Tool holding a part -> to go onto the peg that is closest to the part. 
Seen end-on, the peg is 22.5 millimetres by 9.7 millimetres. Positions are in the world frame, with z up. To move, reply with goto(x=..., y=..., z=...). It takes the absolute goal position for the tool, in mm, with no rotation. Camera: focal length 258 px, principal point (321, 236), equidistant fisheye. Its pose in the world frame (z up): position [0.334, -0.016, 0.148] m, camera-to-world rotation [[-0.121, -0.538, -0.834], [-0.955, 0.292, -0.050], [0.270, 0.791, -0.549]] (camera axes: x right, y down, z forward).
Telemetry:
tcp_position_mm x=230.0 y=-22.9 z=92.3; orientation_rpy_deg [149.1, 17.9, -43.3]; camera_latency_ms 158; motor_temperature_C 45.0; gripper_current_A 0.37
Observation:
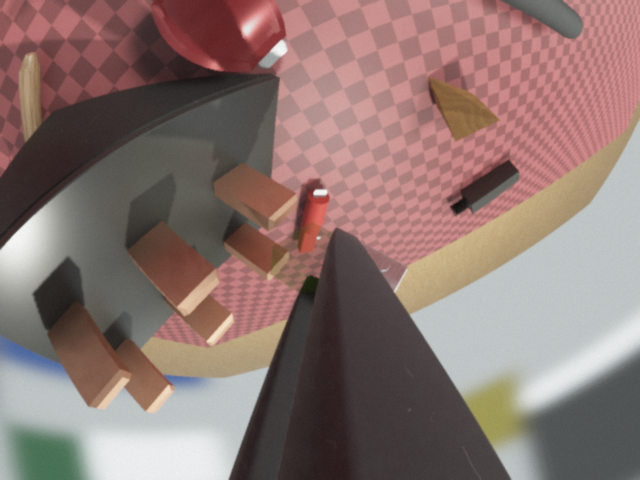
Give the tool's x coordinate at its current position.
230.0
